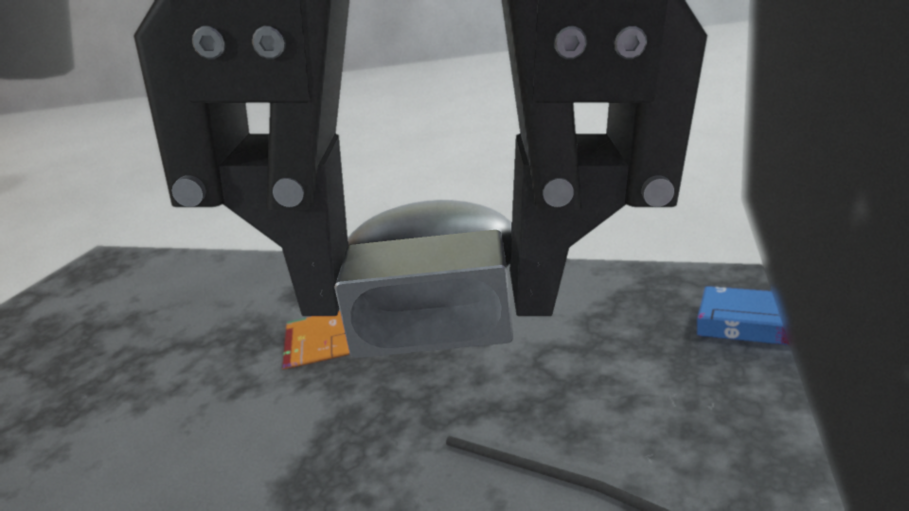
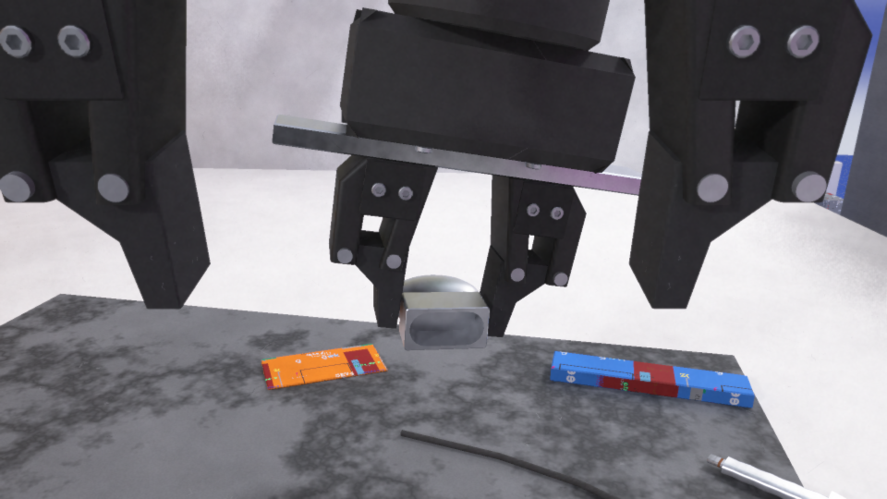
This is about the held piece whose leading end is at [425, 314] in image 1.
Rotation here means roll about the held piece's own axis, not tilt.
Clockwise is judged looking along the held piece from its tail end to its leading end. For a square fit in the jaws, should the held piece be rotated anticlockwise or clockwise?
Anticlockwise
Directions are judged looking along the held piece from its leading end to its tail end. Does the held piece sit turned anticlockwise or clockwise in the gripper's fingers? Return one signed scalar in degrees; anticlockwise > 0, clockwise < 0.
7
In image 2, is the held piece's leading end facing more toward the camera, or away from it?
Toward
